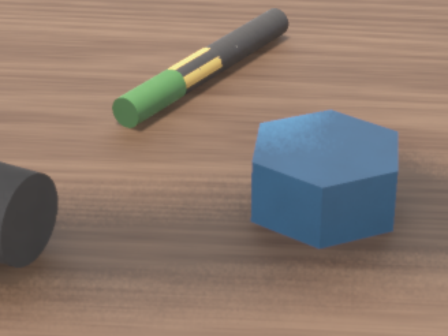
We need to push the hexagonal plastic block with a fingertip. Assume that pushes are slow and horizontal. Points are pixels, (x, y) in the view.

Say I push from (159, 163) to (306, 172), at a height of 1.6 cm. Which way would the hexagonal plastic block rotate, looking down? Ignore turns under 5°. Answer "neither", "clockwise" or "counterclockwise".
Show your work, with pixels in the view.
In the view, it goes mostly right.
The center of mass is at (325, 176).
The push's line passes through the center of mass.
Pushing right, through the center of mass, slides it with almost no turn.
Answer: neither
